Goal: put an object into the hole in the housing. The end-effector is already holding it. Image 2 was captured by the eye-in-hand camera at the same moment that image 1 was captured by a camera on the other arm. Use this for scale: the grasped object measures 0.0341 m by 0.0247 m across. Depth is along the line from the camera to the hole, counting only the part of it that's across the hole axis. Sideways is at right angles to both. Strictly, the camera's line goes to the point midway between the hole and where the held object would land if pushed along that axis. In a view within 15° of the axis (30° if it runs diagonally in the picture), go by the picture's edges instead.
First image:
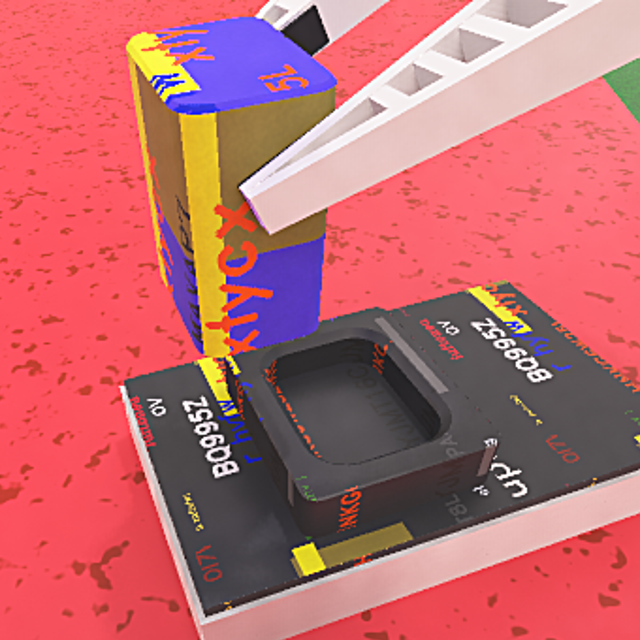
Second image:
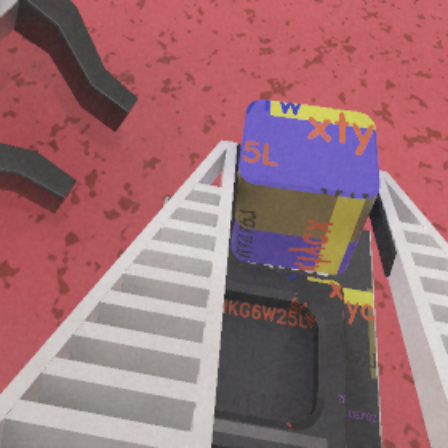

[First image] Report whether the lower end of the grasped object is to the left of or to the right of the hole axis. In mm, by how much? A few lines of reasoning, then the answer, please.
Bottom at (235,298), hole at (350,388)
Gap along the axis ≈ 28.2 mm
Pushed straight in, it lands at (242,401)
Its miss has a component of 107.4 px to the left
Scale that way ≈ 4.25 px/mm
Offset = 107.4 / 4.25 = 25.3 mm
So: 25.3 mm left

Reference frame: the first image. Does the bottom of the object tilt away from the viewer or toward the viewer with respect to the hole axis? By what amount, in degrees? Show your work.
Bottom at (235,298)
30 mm back along its center line: (228,149)
If it were straight, that would be at (225,145)
The difference has a component of 3.5 px toward the viewer
At about 2.45 px/mm, that's 3.5 / 2.45 = 1.4 mm
Its top leans asin(1.4 / 30) = 3° that way, so its bottom points away from the viewer
So: 3° away

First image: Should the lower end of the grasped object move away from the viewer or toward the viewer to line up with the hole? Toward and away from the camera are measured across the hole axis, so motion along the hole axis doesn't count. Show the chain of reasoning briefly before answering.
The first image: bottom at (235,298), hole at (350,388)
The second image: bottom at (290,226), hole at (252,348)
Let g be the gap along the axis, d the offset away from the first image's camera, and s the offset to the right in the first image
s ≈ -25.3 mm
In the first image it looks 16.4 mm out along the axis: 0.75 g + 0.65 d + 0.07 s = 16.4
In the second image it looks -1.8 mm across the axis (right is positive): 0.99 d - 0.12 s = -1.8
Solving: g = 28.5 mm, d = -4.9 mm
So: away
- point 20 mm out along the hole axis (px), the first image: (357,318)
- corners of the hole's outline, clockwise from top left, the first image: (258,355), (369,326), (456,426), (326,466)
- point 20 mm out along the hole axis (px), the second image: (260,325)
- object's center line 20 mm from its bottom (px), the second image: (298,192)
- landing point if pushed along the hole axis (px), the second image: (277,265)
